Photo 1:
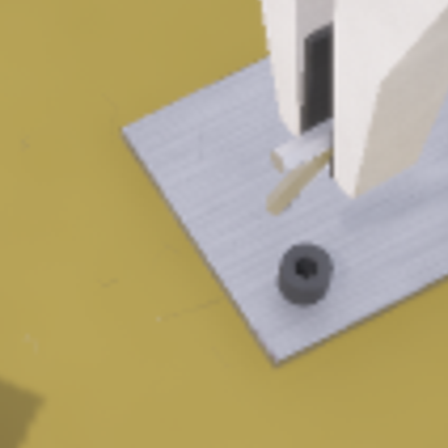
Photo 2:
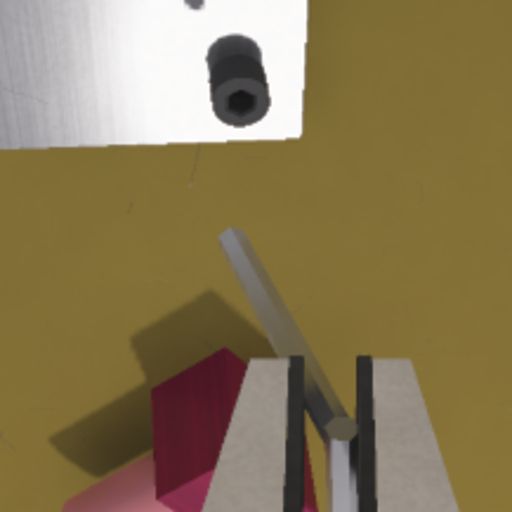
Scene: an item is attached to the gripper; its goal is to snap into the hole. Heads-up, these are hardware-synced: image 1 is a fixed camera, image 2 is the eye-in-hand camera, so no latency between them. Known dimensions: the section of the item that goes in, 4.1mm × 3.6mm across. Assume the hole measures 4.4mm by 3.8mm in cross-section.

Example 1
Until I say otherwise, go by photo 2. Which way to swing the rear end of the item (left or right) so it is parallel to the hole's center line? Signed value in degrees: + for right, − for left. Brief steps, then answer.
Leading end at [230, 238]
30 mm back along its center line: [308, 379]
If it were straight, that would be at [251, 404]
The difference has a component of 60.3 px right
At about 8.25 px/mm, that's 60.3 / 8.25 = 7.3 mm
Its rear end leans asin(7.3 / 30) = 14° that way, so its leading end points left
So: -14
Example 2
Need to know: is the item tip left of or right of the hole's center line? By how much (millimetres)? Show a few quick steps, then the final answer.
Leading end at [230, 238], hole at [241, 103]
Gap along the axis ≈ 22.4 mm
Pushed straight in, it lands at [218, 139]
Its miss has a component of 27.2 px left
Scale that way ≈ 6.64 px/mm
Offset = 27.2 / 6.64 = 4.1 mm
So: 4.1 mm left
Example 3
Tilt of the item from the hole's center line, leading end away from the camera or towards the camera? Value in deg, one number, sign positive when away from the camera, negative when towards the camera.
4
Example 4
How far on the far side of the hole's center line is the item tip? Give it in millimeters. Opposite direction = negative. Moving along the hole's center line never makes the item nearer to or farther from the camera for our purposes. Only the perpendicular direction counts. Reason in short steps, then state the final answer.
Photo 2: leading end at [230, 238], hole at [241, 103]
Photo 1: leading end at [275, 205], hole at [306, 266]
Let g be the gap along the axis, d the offset away from photo 2's camera, and s the offset to the right in photo 2
s ≈ -4.1 mm
In photo 2 it looks 18.0 mm out along the axis: 0.59 g + 0.81 d + 0.02 s = 18.0
In photo 1 it looks 8.7 mm out along the axis: 0.46 g - 0.67 d - 0.58 s = 8.7
Solving: g = 22.4 mm, d = 6.0 mm
So: 6.0
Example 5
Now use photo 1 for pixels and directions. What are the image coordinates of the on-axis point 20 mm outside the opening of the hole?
[319, 211]
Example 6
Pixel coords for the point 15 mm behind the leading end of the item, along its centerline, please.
[303, 175]
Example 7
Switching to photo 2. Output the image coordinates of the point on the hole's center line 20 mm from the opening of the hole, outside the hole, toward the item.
[254, 189]
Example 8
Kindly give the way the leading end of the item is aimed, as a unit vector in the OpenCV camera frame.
[-0.38, -0.61, 0.70]
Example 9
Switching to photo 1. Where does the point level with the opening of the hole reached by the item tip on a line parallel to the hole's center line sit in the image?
[263, 267]
